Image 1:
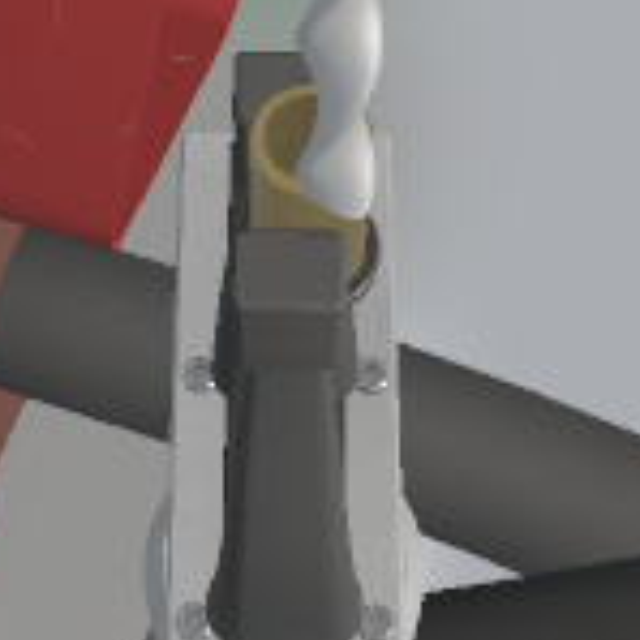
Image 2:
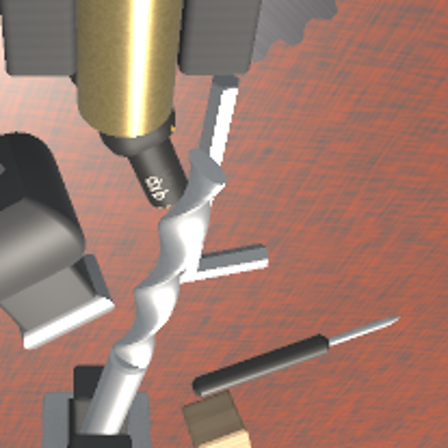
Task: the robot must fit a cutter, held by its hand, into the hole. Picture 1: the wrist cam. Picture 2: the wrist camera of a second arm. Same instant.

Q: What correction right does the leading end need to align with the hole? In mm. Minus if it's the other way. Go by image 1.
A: -2
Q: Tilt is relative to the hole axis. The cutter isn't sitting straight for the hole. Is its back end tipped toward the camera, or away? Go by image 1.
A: Away
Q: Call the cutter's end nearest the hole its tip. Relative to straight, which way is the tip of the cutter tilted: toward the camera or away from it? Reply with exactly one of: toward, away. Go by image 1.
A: toward
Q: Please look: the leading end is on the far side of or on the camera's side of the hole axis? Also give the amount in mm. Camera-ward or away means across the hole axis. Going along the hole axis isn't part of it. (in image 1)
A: 11 mm to the camera's side
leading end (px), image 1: (333, 195)
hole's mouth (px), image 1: (312, 137)
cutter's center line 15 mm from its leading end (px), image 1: (337, 83)
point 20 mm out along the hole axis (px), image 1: (315, 23)
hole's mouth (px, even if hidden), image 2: (124, 103)
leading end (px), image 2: (207, 166)
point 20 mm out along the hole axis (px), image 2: (120, 207)
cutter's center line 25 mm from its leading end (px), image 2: (162, 275)
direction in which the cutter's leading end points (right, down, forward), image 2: [0.14, -0.53, -0.84]
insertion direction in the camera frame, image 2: [-0.03, -0.54, -0.84]
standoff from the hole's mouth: 10 mm
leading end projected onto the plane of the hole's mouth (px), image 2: (215, 112)
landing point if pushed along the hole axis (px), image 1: (330, 244)
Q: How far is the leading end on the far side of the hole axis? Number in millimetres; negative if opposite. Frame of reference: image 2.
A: 0
